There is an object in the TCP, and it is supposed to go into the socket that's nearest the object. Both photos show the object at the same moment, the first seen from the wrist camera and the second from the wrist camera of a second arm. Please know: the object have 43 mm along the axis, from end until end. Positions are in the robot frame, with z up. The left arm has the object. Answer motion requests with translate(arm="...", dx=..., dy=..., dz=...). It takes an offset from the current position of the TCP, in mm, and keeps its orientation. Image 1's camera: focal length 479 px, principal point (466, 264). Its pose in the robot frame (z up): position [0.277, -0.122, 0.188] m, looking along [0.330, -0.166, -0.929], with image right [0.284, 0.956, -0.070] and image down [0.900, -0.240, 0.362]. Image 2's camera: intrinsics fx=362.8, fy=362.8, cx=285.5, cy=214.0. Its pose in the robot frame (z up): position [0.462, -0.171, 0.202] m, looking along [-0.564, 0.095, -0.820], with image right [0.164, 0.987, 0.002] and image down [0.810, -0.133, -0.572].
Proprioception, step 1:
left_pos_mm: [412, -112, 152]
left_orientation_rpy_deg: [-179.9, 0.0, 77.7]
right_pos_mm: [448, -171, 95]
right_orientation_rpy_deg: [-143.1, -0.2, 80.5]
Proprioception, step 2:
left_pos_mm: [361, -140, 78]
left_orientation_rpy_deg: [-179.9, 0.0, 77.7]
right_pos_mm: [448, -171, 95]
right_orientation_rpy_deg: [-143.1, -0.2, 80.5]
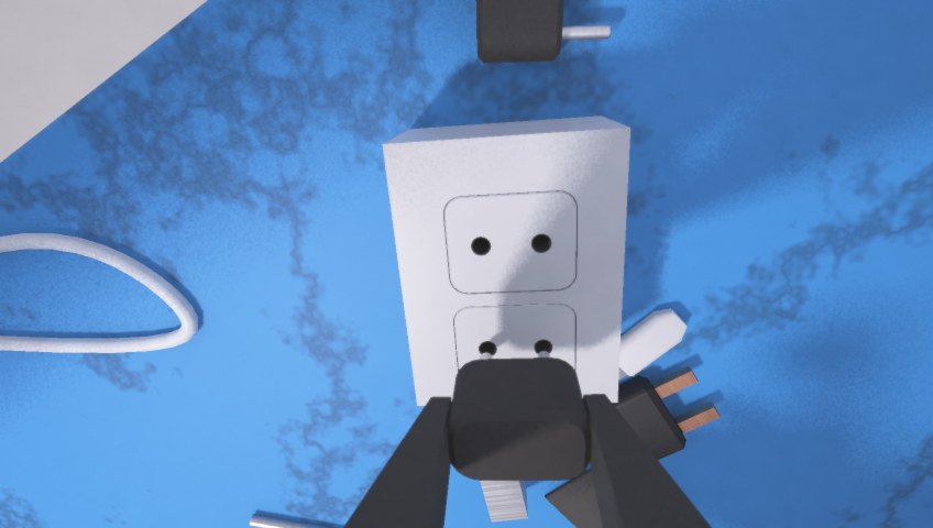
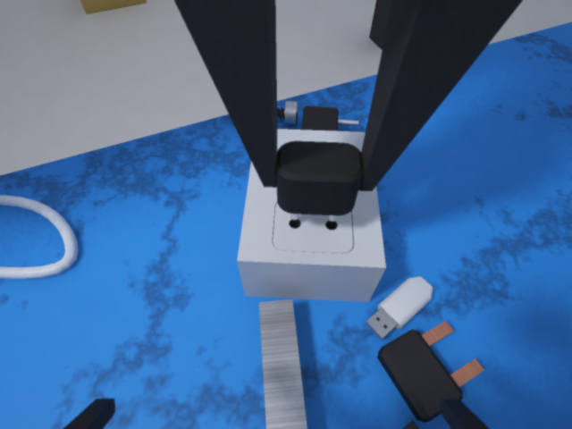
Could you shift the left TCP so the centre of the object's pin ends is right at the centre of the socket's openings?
translate(arm="left", dx=0, dy=0, dz=-6)
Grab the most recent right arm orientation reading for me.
[-143.1, -0.2, 80.5]
